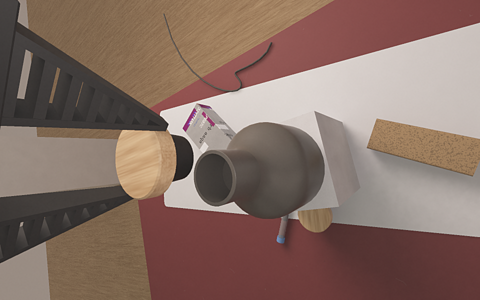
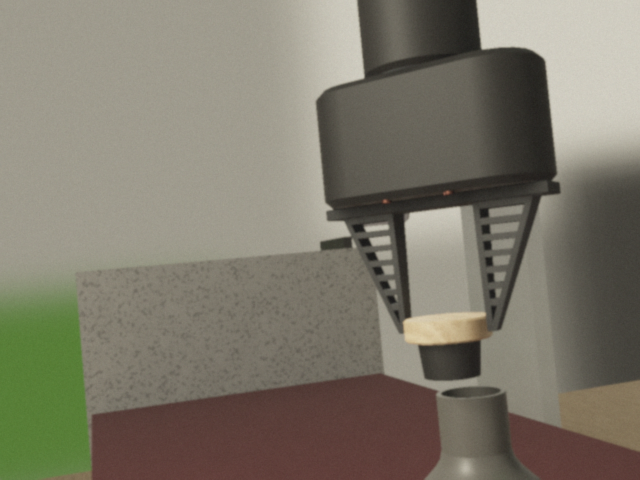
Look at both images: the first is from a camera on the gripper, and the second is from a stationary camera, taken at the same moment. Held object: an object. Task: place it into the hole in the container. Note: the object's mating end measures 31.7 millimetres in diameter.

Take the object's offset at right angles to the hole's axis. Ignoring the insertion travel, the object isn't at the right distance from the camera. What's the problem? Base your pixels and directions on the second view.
It's too close to the camera.

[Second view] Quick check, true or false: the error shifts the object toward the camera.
True
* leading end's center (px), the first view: [178, 157]
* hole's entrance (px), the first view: [213, 177]
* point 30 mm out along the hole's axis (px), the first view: [176, 183]
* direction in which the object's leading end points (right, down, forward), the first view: [0.58, 0.00, 0.82]
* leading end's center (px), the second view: [452, 375]
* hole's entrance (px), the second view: [470, 391]
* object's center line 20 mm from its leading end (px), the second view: [448, 336]
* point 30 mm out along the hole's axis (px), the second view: [465, 336]
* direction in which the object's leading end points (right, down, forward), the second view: [0.09, 1.00, -0.03]
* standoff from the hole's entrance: 12.7 mm
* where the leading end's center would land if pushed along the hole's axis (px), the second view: [454, 400]
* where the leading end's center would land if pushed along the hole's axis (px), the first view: [192, 157]
